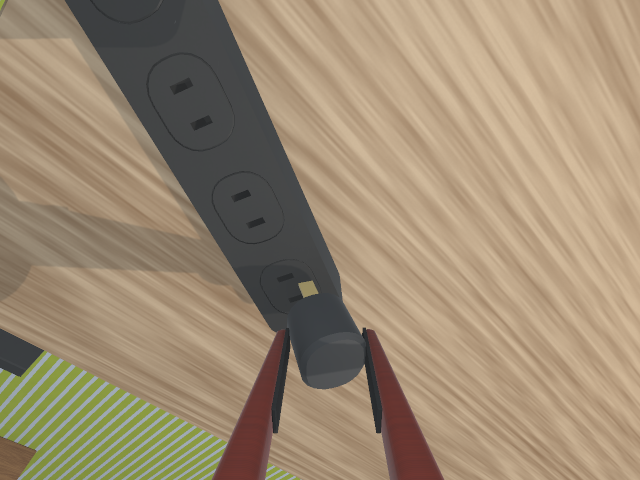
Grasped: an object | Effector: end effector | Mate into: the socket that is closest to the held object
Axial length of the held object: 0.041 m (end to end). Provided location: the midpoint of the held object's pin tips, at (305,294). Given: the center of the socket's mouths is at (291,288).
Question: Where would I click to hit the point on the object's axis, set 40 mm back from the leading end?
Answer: (334,362)

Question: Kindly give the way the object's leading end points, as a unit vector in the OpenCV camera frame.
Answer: [-0.28, -0.46, 0.84]

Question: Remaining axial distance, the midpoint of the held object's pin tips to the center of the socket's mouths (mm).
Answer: 5 mm

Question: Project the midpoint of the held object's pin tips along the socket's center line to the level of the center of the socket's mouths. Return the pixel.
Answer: (306,288)

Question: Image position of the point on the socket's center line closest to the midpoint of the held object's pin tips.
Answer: (290,294)

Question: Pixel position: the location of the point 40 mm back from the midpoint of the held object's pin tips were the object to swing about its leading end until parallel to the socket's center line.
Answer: (303,367)

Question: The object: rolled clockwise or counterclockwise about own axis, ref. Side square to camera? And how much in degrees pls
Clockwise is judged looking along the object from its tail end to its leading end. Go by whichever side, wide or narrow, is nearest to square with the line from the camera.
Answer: clockwise, 16°

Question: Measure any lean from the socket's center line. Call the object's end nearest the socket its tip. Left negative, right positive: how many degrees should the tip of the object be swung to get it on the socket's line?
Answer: 15°

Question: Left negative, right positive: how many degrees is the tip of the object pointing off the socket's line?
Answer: -15°

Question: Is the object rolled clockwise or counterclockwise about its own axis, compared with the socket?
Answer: clockwise

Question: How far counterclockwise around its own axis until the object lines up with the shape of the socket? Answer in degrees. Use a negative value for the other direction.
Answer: 21

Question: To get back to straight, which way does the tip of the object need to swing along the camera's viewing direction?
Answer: Toward the camera

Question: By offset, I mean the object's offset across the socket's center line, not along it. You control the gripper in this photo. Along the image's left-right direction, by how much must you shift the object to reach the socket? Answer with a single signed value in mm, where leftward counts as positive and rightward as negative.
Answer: +7 mm
